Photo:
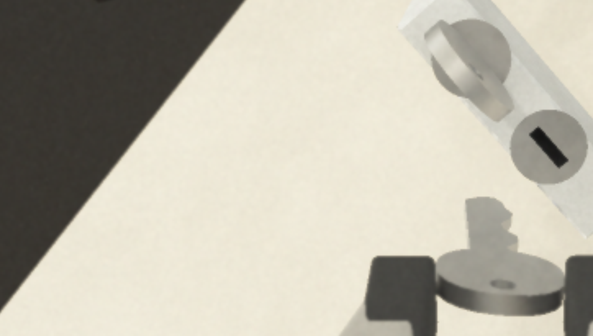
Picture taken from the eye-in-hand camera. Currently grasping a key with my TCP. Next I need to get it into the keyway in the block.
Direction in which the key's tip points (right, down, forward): [-0.06, -0.30, 0.95]
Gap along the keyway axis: 0.7 mm

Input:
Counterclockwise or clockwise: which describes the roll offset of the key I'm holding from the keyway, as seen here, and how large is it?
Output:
Counterclockwise, 43°.

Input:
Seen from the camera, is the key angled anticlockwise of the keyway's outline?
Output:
Yes
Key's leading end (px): (486, 202)
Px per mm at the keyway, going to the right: 5.3
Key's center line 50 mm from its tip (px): (502, 300)

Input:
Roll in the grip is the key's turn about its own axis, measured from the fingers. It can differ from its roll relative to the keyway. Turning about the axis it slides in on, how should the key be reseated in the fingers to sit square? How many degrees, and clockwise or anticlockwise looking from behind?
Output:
6 degrees anticlockwise

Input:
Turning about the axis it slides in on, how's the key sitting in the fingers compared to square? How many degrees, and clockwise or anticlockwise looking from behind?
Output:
6 degrees clockwise

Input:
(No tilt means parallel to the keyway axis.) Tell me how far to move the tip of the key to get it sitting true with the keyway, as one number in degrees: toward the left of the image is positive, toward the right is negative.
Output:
-4°
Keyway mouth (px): (548, 147)
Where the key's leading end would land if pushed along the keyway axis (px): (486, 201)

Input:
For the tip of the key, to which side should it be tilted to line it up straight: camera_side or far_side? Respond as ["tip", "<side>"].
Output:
["tip", "camera_side"]

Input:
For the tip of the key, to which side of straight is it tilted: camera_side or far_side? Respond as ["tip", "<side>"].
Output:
["tip", "far_side"]

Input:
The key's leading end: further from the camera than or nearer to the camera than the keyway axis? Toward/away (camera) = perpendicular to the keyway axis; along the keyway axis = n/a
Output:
Further

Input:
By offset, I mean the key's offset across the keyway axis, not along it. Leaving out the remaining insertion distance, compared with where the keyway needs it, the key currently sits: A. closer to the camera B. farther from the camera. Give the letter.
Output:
B

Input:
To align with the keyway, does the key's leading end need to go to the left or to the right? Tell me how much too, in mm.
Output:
Right, 12.3 mm

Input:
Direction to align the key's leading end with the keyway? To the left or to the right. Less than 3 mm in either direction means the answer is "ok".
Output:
Right
